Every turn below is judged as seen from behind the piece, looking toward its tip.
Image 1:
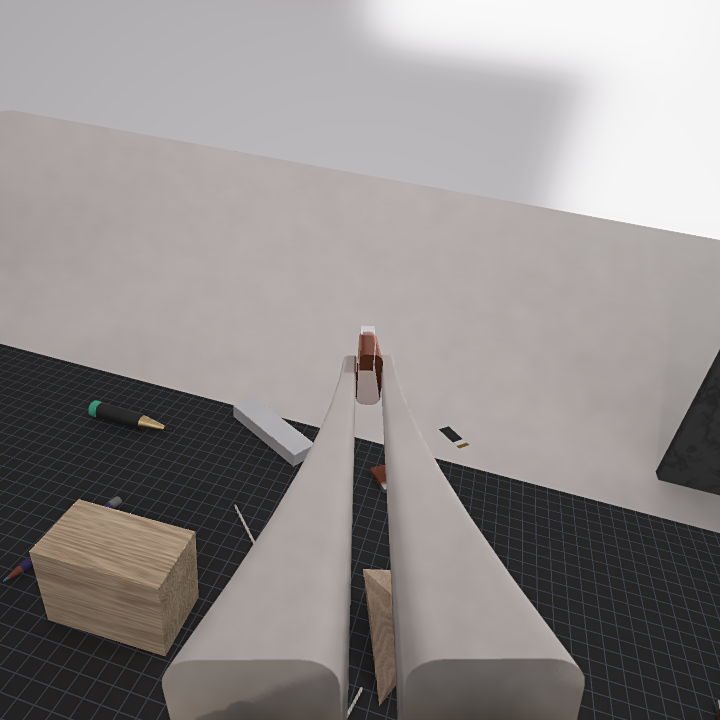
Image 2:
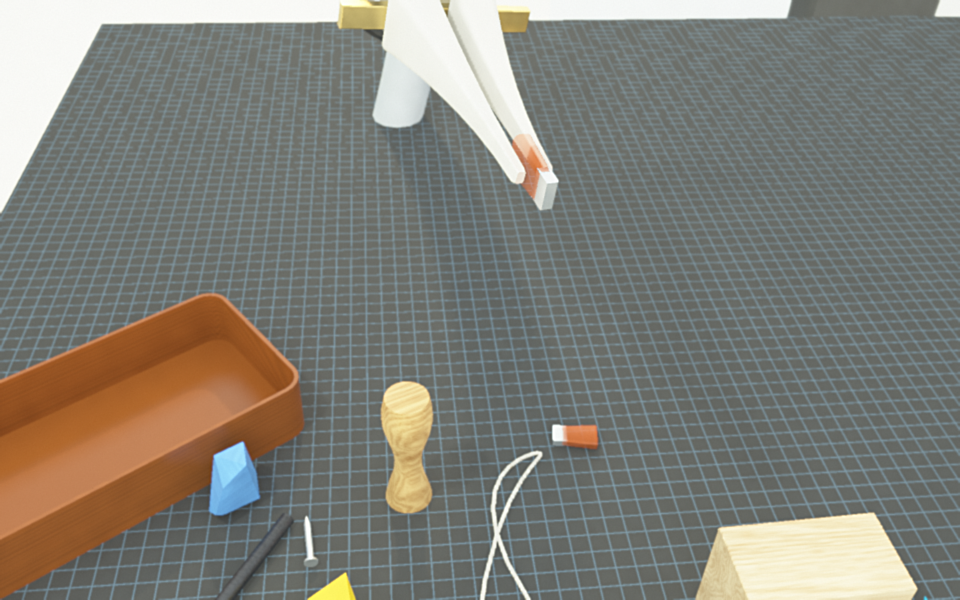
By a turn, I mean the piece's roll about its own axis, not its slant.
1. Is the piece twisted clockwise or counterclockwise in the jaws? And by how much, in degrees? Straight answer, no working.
clockwise, 4°
